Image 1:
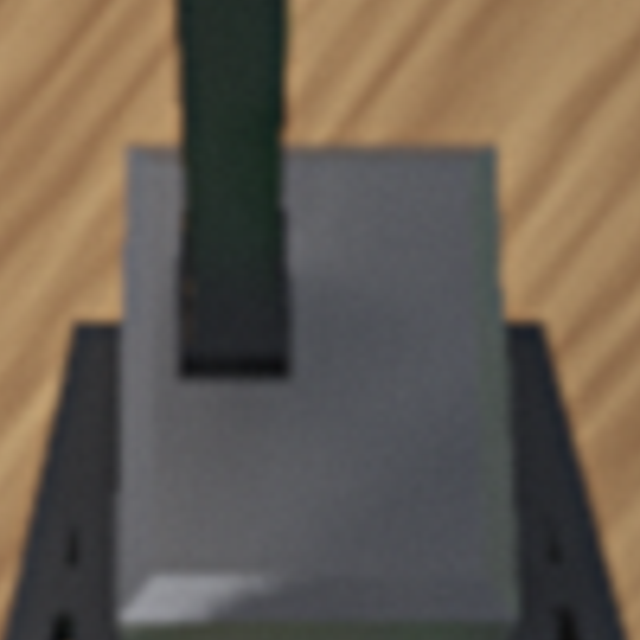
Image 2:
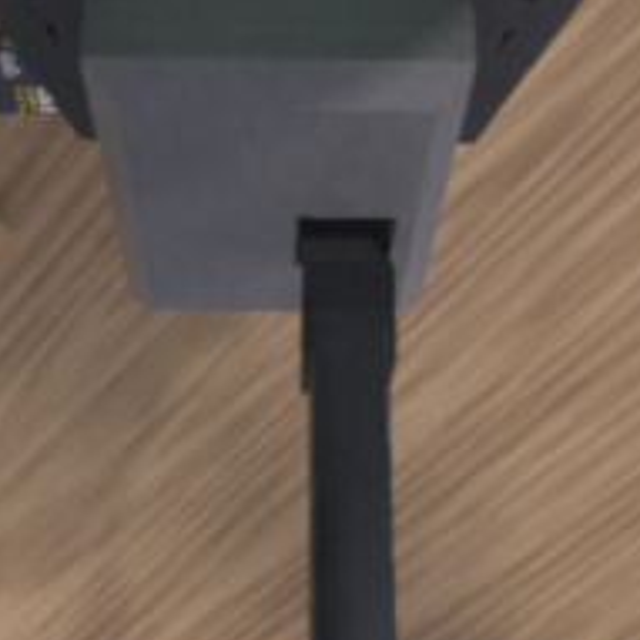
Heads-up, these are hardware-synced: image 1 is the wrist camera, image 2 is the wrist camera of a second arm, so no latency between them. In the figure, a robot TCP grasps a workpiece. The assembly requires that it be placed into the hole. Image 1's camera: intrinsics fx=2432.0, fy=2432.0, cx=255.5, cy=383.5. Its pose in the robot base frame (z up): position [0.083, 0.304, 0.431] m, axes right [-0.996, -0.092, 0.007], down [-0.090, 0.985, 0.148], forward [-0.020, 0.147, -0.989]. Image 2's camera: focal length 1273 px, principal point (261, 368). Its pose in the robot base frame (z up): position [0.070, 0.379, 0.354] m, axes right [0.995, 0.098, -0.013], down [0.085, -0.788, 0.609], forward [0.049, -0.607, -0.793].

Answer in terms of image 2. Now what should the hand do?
It's lined up and straight, so slide it straight in.
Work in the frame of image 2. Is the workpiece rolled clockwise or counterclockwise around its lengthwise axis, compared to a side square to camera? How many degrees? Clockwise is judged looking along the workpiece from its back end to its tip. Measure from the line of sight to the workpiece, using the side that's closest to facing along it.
4° clockwise
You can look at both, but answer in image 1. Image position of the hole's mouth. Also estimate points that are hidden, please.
(234, 325)
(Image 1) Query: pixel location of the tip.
(233, 306)
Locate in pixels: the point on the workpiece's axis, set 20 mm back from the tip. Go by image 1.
(232, 184)
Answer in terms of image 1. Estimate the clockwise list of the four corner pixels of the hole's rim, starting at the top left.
(177, 272), (291, 272), (292, 379), (177, 380)
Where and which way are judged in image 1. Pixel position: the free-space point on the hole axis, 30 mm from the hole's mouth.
(234, 138)
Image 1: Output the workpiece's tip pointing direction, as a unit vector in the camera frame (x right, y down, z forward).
[-0.01, 0.33, 0.94]
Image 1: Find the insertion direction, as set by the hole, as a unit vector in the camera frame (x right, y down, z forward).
[-0.01, 0.33, 0.94]
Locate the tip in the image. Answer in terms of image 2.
(345, 281)
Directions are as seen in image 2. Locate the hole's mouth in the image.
(344, 242)
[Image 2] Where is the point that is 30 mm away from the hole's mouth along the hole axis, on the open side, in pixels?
(348, 612)
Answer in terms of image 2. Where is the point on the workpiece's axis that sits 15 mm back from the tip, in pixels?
(348, 459)
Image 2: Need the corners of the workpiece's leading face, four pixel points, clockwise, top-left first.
(302, 259), (394, 260), (386, 303), (300, 301)
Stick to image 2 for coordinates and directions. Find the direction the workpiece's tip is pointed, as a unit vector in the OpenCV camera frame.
[0.02, -0.91, 0.42]
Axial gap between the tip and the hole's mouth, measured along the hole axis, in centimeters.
0.4 cm
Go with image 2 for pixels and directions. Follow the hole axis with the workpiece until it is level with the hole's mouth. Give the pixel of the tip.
(345, 243)
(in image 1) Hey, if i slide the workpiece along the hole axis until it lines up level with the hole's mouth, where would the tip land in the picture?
(233, 325)
